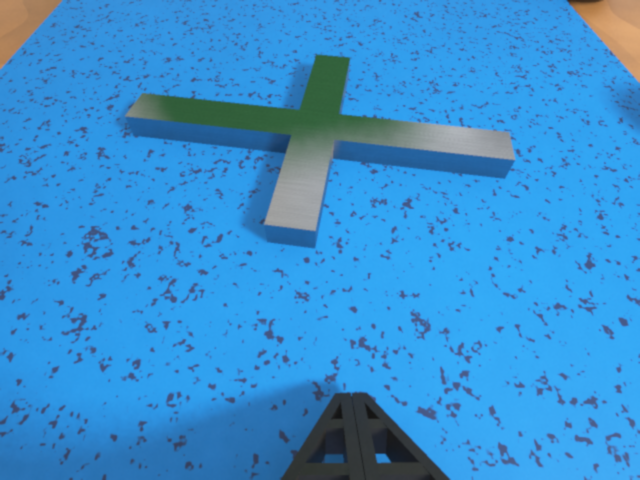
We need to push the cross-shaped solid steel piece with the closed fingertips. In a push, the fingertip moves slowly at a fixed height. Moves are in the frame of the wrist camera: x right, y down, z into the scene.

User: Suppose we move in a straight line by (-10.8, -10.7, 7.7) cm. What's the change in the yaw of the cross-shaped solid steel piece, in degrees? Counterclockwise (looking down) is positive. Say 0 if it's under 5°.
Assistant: 0

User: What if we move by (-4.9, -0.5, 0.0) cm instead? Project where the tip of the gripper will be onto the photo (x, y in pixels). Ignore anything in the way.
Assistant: (162, 383)

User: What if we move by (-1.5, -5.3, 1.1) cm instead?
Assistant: (296, 199)

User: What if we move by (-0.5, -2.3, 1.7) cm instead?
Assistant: (328, 303)
